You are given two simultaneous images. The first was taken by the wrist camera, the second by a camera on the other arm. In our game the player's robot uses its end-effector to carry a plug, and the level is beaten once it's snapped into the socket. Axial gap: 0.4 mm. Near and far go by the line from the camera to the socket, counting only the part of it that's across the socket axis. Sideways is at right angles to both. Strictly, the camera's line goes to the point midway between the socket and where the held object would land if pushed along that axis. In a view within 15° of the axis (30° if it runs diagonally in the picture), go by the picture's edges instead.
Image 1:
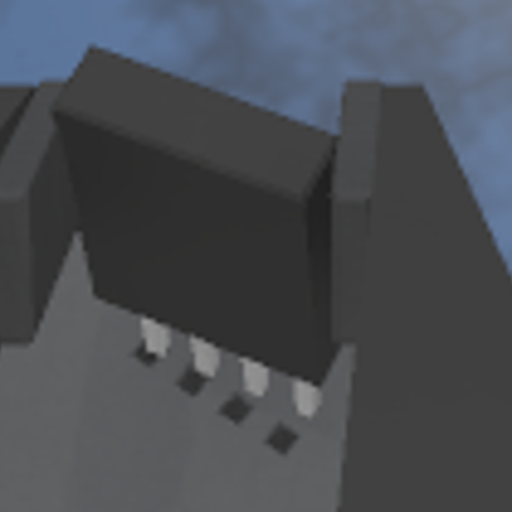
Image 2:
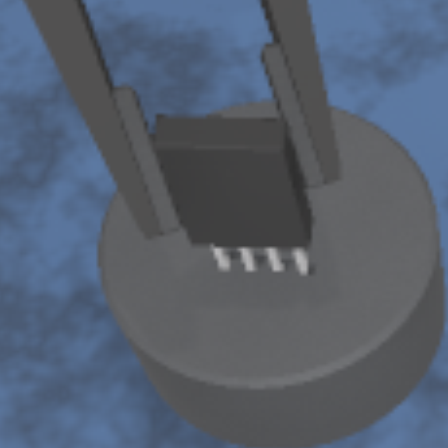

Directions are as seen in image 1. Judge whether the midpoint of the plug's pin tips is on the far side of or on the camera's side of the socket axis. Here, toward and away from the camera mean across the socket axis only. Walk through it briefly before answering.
Image 1: tip at [232, 376], socket at [214, 394]
Image 2: tip at [264, 267], socket at [271, 260]
Let g be the gap along the axis, d the offset away from image 1's camera, and s the offset to the right in image 1
s ≈ 1.3 mm
In image 1 it looks 0.8 mm out along the axis: 0.45 g + 0.89 d - 0.01 s = 0.8
In image 2 it looks -0.6 mm out along the axis: 0.54 g - 0.82 d - 0.19 s = -0.6
Solving: g = 0.4 mm, d = 0.7 mm
So: far side
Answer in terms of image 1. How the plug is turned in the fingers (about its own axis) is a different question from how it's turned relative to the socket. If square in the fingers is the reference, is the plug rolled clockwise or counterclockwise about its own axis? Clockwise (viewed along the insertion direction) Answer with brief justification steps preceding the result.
Across its tip, its midline runs from [151, 343] to [316, 410]
Square in the fingers, that would run from [140, 376] to [324, 376]
So it's rolled about 23° clockwise
So: clockwise
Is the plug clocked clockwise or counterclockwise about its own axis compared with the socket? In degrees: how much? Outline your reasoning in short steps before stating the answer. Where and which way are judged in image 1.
Across its tip, its midline runs from [151, 343] to [316, 410]
Matched to the socket, that would run from [160, 330] to [307, 424]
So it's rolled about 11° counterclockwise
So: 11° counterclockwise
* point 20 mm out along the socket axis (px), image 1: [187, 233]
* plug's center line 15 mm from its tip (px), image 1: [215, 258]
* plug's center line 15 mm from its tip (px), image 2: [243, 204]
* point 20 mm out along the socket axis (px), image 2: [243, 174]
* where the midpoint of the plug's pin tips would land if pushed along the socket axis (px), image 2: [265, 269]
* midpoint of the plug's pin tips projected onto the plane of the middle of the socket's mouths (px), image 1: [233, 380]
